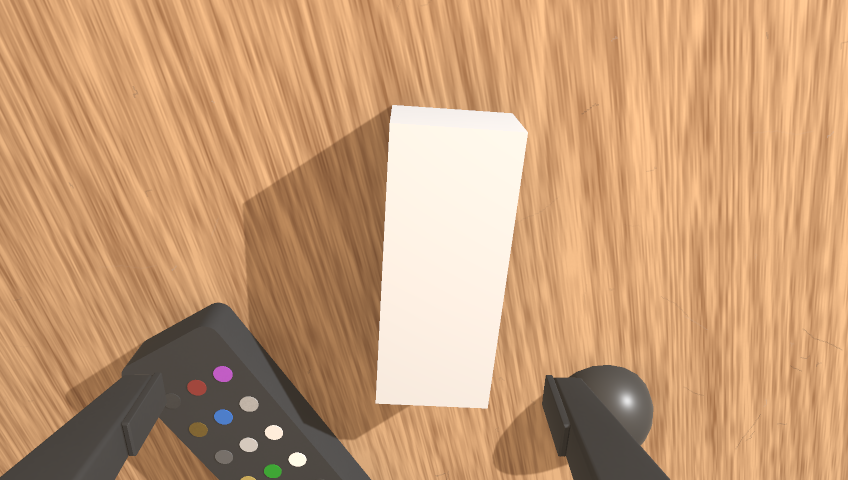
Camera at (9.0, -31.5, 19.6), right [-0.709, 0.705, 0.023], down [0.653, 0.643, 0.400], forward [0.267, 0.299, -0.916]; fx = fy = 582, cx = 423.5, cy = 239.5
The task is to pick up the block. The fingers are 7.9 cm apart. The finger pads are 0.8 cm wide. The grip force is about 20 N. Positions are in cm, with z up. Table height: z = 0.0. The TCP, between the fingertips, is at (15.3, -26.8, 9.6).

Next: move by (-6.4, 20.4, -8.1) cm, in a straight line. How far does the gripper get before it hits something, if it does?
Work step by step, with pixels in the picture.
Path of the gripper's tip: (356, 388) to (844, 452)
Height above the table: 9.6 cm to 1.5 cm
Nothing is in the way.
Answer: All the way

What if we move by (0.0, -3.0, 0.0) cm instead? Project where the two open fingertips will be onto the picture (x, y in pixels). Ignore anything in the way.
(35, 299) and (445, 303)

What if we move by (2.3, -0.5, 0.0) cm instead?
(81, 436) and (448, 437)

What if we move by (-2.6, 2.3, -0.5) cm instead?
(334, 362) and (697, 364)
